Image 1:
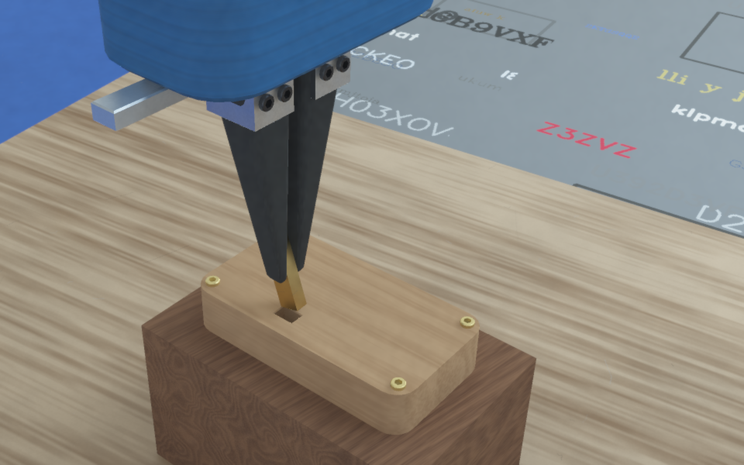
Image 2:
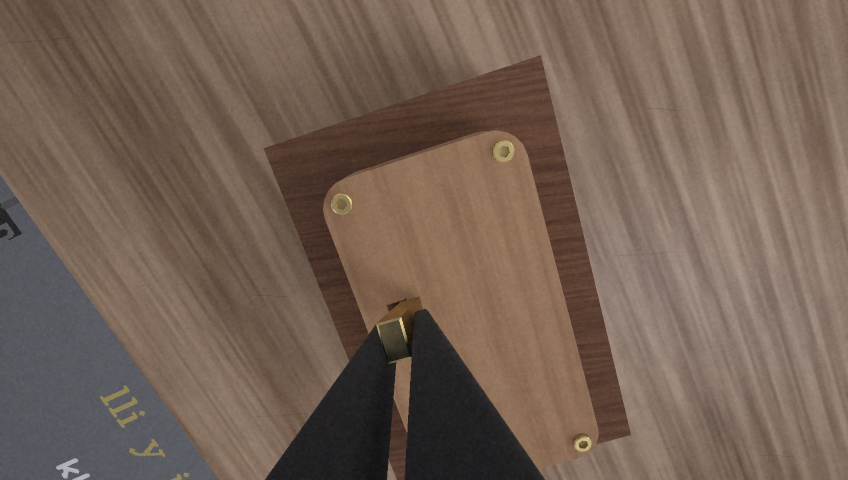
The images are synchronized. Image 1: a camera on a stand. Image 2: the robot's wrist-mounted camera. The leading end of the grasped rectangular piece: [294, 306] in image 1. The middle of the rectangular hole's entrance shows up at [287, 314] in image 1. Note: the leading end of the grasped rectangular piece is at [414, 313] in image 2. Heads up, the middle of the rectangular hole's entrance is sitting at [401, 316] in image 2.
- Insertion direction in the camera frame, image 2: [-0.01, -0.24, 0.97]
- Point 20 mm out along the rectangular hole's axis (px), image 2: [397, 354]
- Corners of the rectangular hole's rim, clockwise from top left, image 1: [274, 312], [284, 305], [301, 315], [291, 322]
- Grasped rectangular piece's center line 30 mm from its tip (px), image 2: [394, 340]
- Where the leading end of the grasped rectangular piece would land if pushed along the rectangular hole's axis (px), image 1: [294, 308]
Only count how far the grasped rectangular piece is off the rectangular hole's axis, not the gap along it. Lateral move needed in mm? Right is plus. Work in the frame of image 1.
-2 mm
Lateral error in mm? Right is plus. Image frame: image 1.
2 mm
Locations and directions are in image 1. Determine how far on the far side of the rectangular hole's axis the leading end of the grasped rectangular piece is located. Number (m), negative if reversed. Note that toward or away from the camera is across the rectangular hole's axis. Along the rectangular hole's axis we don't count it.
+0.003
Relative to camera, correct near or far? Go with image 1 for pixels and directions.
Near
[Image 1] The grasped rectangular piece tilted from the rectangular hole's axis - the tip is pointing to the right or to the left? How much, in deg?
Right, 12.9°
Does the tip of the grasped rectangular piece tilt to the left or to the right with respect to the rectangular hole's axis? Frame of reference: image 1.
Right
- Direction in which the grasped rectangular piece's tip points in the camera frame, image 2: [0.11, 0.00, 0.99]
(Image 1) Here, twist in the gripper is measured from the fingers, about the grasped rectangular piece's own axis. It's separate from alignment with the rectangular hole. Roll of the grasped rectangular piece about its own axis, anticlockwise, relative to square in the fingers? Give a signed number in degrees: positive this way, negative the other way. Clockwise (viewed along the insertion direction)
-0.4
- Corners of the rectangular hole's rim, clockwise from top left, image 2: [386, 305], [406, 299], [415, 327], [396, 333]
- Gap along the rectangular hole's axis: 0.001 m
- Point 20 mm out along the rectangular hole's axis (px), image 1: [286, 269]
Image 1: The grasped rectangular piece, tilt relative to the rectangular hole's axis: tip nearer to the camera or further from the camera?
Nearer
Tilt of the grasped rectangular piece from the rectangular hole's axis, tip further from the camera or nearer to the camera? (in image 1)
Nearer
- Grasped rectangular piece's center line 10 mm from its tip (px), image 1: [287, 282]
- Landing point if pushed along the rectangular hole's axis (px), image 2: [414, 312]
